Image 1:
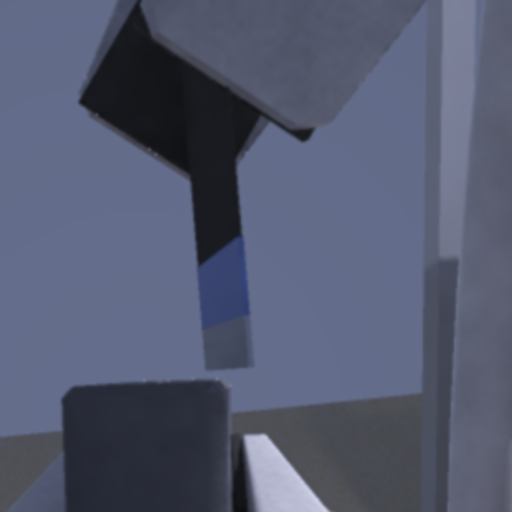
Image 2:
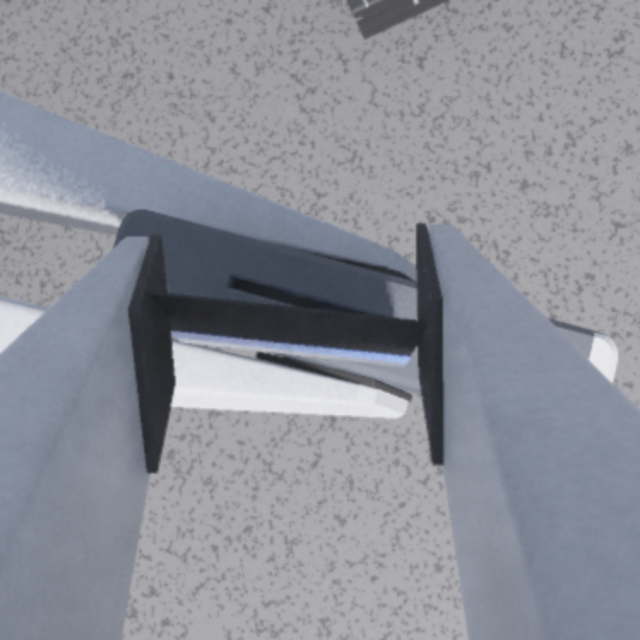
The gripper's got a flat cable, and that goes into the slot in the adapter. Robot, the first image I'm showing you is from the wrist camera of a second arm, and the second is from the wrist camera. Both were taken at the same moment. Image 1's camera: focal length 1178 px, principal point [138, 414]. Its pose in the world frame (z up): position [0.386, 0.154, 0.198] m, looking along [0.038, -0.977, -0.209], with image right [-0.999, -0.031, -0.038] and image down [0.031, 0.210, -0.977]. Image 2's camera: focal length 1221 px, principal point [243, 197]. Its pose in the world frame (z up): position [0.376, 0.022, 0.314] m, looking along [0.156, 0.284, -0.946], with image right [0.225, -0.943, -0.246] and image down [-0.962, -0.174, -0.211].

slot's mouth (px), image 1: [162, 381]
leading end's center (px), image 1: [226, 369]
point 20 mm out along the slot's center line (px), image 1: [155, 160]
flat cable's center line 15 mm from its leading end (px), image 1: [212, 196]
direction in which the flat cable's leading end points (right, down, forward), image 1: [0.09, 1.00, 0.03]
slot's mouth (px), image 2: [340, 312]
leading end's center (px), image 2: [292, 352]
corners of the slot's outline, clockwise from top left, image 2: [232, 275], [455, 337], [452, 349], [228, 287]
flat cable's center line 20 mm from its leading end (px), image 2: [286, 330]
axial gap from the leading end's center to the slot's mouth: 0.9 mm
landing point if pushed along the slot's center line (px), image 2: [292, 353]
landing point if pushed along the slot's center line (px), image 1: [227, 379]
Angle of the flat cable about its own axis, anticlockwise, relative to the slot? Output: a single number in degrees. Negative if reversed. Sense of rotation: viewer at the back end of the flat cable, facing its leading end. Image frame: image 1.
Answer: 9
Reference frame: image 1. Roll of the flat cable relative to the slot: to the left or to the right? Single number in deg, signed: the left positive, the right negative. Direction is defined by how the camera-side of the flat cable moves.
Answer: -9
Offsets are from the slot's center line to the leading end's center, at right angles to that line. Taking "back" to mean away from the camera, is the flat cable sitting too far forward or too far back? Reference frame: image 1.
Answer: too far forward
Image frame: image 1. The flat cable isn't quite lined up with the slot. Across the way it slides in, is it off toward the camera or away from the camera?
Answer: toward
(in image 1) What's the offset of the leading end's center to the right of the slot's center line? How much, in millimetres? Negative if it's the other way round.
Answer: 5.7
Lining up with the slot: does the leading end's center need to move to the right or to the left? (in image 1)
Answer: left
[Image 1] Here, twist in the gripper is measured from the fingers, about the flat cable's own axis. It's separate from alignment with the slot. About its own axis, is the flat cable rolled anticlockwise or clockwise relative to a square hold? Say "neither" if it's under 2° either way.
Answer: clockwise
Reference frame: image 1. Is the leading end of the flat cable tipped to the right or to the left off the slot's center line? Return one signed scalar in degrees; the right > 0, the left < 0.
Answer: 3
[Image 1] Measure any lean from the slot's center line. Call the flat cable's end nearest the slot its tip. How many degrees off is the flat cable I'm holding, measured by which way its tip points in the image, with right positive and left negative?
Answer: 3°
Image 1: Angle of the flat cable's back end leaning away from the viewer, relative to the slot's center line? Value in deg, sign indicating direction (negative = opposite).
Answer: 0
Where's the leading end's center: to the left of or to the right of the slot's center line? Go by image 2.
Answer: left
